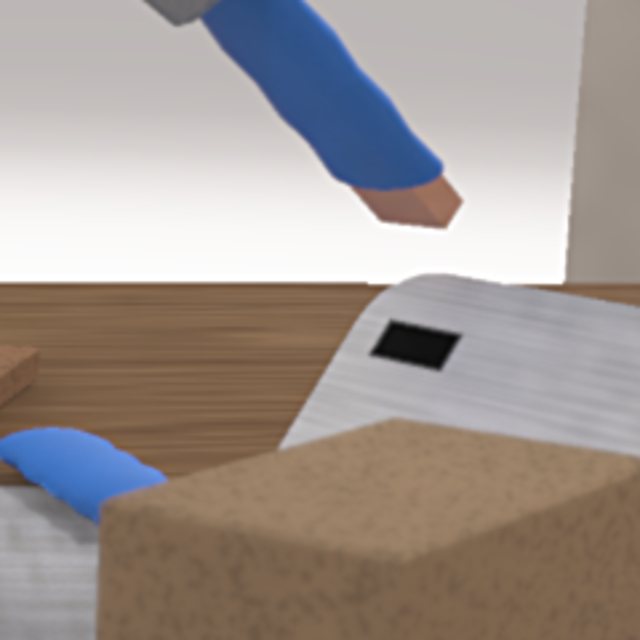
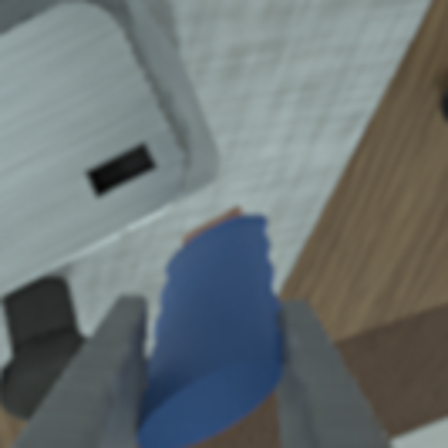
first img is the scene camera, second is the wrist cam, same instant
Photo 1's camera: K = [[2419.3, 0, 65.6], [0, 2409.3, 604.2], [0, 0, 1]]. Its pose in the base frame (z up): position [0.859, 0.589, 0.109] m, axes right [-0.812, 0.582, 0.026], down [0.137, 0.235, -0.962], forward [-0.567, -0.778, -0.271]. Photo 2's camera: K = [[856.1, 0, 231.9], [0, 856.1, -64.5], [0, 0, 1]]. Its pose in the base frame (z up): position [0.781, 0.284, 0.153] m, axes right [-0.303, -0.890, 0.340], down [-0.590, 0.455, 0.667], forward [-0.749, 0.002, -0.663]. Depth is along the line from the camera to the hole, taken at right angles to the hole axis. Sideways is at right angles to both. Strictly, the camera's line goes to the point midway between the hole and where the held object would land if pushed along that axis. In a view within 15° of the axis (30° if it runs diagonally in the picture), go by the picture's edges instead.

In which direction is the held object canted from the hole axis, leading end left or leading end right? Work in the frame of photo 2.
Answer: left
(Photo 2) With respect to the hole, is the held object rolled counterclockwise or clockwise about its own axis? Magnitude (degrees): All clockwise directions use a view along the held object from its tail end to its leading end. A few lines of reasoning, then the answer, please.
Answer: Across its leading end, its midline runs from [190, 244] to [243, 214]
Matched to the hole, that would run from [190, 243] to [244, 215]
So it's rolled about 2° counterclockwise
Answer: 2° counterclockwise
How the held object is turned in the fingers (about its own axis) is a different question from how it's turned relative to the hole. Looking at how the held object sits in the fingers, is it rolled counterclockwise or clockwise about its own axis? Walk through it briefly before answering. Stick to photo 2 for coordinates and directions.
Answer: Across its leading end, its midline runs from [190, 244] to [243, 214]
Square in the fingers, that would run from [187, 228] to [247, 230]
So it's rolled about 30° counterclockwise
Answer: counterclockwise
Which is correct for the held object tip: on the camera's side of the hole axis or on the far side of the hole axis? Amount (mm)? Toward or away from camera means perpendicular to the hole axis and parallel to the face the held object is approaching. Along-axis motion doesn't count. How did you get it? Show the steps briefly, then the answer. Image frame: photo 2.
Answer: Photo 2: leading end at [217, 229], hole at [120, 169]
Photo 1: leading end at [422, 213], hole at [415, 345]
Let g be the gap along the axis, d the offset away from photo 2's camera, and s the offset to the right in photo 2
s ≈ 25.5 mm
In photo 2 it looks -2.4 mm out along the axis: 0.26 g + 0.94 d - 0.23 s = -2.4
In photo 1 it looks 13.7 mm out along the axis: 0.77 g - 0.29 d + 0.57 s = 13.7
Solving: g = 0.3 mm, d = 3.6 mm
Answer: 3.6 mm to the far side
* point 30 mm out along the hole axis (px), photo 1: [300, 227]
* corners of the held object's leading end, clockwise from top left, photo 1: [400, 196], [463, 202], [446, 230], [383, 223]
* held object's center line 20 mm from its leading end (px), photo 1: [352, 129]
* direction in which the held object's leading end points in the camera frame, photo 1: [0.61, 0.52, 0.59]
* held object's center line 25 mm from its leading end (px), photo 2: [215, 270]
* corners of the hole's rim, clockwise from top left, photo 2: [84, 172], [144, 141], [157, 167], [97, 198]
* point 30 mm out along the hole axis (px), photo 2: [96, 203]
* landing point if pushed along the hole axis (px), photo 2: [217, 229]
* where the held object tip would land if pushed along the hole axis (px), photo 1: [423, 214]
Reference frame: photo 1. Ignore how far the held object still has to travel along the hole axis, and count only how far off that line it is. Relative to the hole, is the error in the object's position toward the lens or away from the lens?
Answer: Away from the lens
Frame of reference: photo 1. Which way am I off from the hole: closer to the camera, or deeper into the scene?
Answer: Deeper into the scene.
